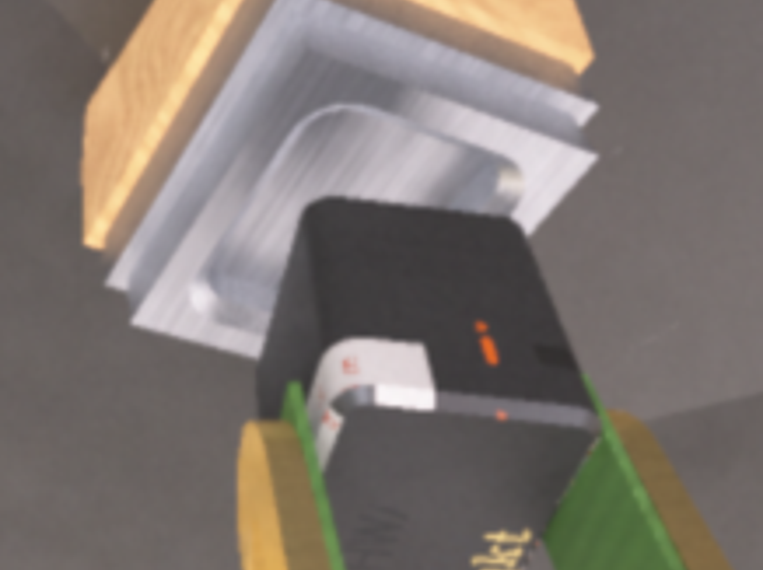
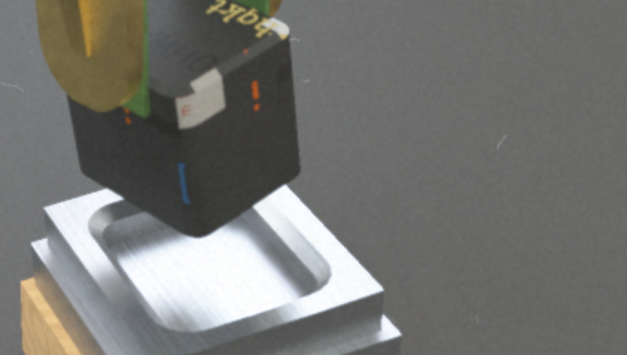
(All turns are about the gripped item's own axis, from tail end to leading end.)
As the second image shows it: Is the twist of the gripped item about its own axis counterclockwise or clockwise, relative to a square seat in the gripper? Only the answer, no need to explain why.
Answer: clockwise
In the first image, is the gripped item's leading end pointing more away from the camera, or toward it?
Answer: away
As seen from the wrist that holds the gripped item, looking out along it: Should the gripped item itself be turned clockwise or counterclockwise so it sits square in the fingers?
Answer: counterclockwise
